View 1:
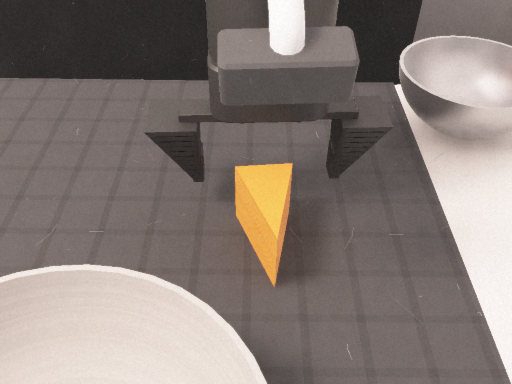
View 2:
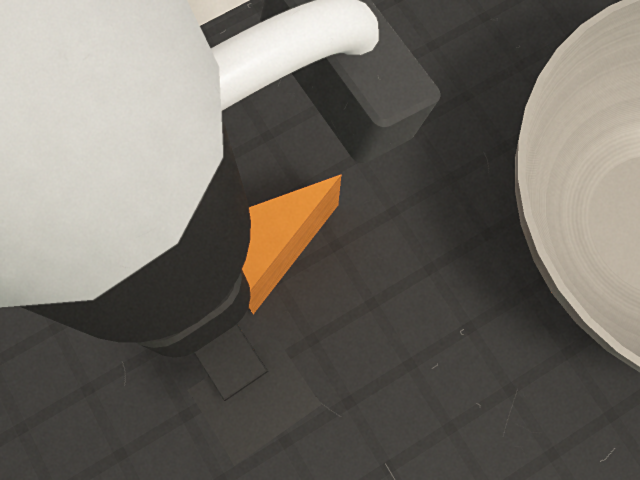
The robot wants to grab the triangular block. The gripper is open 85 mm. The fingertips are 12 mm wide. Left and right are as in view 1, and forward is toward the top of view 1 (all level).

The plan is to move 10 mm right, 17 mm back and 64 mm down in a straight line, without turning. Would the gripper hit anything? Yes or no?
Yes
